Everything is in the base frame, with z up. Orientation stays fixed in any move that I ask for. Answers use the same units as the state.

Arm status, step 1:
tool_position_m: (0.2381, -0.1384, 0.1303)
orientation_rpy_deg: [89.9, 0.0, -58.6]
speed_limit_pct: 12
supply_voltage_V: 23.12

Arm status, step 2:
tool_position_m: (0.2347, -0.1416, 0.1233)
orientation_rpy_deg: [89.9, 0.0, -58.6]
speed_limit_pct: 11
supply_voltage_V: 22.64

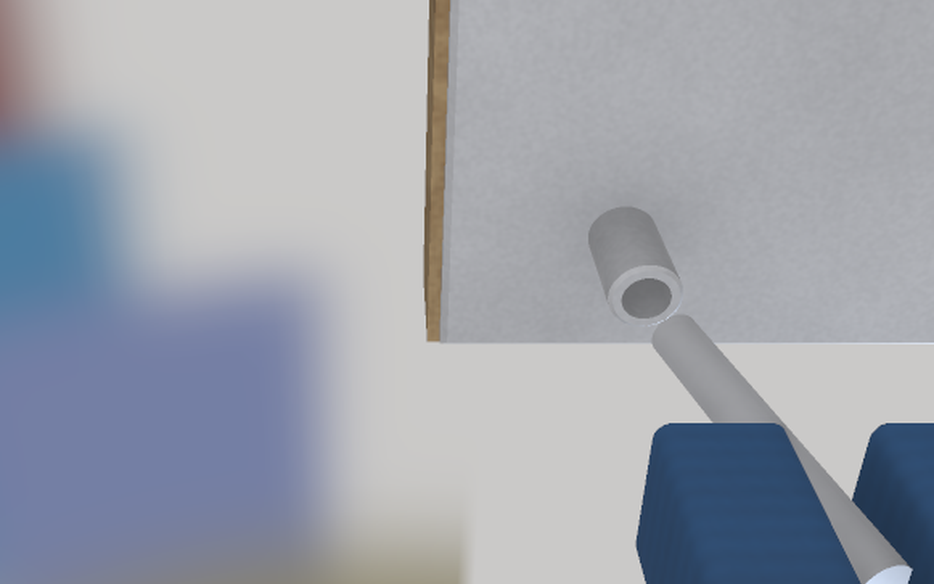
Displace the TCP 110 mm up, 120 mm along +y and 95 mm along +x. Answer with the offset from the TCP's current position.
(0.0950, 0.1200, 0.1100)
